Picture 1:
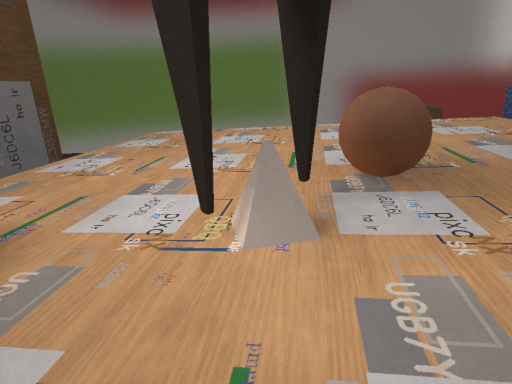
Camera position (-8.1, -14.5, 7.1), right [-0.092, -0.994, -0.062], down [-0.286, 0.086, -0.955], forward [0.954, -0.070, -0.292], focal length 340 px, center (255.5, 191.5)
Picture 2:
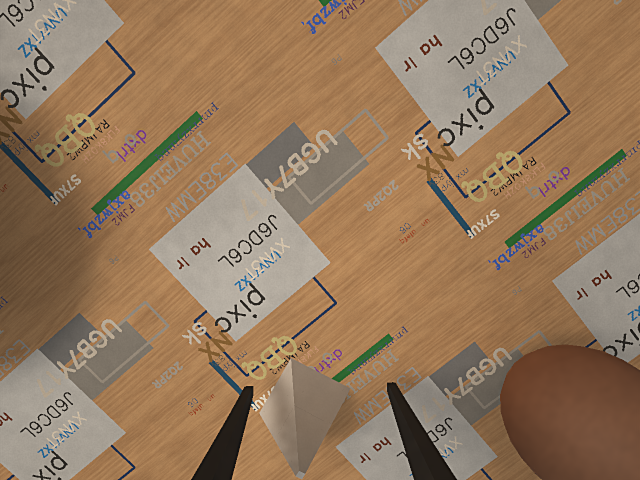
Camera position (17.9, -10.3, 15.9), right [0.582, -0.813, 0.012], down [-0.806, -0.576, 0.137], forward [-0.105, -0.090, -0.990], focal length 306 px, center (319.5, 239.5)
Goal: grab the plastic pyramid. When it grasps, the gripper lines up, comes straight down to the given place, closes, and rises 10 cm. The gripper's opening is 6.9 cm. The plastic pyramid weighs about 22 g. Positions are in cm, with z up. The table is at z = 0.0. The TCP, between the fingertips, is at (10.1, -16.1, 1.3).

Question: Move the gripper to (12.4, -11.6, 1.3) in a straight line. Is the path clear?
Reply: Yes.
